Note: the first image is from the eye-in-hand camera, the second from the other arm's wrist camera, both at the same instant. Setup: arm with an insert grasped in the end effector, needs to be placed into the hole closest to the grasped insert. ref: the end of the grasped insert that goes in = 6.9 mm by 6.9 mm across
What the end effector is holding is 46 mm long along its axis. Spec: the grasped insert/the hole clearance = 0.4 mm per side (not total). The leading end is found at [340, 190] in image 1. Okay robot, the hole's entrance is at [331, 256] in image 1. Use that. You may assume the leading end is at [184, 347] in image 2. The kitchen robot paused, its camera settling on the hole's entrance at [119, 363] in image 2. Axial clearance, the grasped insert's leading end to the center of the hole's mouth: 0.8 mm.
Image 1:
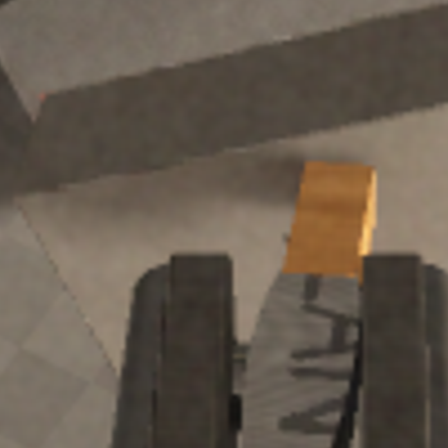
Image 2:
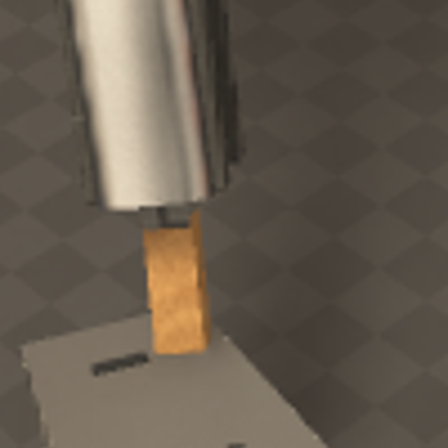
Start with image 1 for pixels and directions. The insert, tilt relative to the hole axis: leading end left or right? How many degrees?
right, 2 degrees

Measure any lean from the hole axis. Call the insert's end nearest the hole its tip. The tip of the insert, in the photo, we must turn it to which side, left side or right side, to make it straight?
left

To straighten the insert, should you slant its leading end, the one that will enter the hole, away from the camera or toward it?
toward

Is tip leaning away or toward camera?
away

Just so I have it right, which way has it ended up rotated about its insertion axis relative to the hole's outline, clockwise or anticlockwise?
Clockwise

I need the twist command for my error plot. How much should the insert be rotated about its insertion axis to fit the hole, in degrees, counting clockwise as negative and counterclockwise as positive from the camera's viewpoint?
18°

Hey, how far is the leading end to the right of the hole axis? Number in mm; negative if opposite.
0.0

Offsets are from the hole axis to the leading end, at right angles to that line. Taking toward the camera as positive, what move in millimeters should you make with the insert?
-10.0 mm

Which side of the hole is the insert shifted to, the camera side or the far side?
The camera side, 10.0 mm.

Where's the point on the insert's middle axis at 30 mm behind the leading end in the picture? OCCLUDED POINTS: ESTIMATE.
[305, 376]

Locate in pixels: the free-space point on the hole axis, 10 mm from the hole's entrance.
[323, 322]

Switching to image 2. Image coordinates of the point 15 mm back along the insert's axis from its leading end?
[173, 243]

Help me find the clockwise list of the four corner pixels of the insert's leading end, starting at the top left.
[164, 343], [212, 340], [204, 351], [156, 354]

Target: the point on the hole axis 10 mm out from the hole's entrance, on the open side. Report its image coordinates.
[103, 296]

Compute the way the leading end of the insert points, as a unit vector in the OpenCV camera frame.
[0.08, 0.98, 0.20]

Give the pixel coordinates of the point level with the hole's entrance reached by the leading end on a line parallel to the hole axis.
[185, 353]

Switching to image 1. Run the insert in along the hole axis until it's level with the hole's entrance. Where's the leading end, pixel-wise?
[341, 185]

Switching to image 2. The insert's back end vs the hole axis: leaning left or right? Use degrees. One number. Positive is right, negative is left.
+7
